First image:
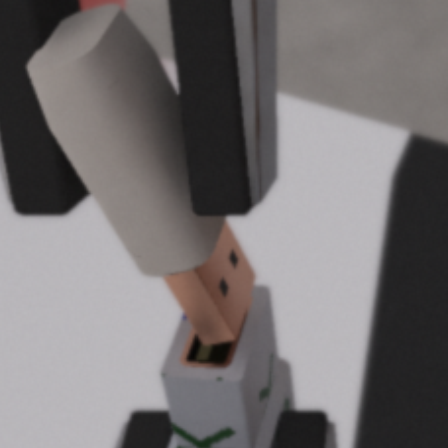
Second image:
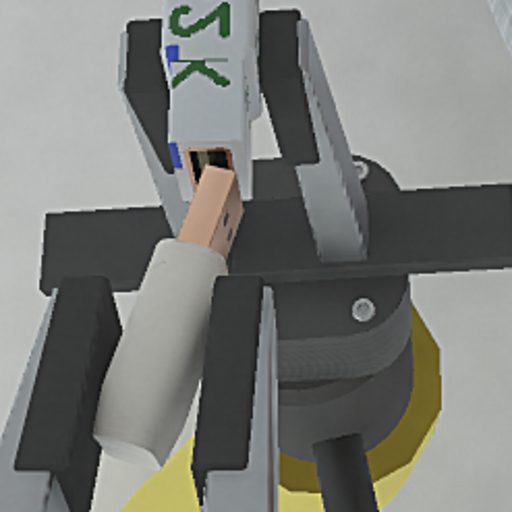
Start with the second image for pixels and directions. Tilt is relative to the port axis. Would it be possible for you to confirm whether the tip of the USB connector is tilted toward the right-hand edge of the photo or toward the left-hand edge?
It is tilted toward the right-hand edge.

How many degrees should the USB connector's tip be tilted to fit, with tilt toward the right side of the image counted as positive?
-17°

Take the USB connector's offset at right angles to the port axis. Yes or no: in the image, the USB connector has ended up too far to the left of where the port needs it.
No

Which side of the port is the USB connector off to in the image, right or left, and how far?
Right, 1.9 mm

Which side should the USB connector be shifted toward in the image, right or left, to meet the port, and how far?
Left, 1.9 mm

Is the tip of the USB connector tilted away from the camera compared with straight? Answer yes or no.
no

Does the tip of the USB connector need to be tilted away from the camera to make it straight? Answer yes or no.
yes

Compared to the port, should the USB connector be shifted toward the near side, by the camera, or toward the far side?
Toward the far side, 0.8 mm.

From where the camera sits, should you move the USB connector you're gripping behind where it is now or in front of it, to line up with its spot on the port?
Behind
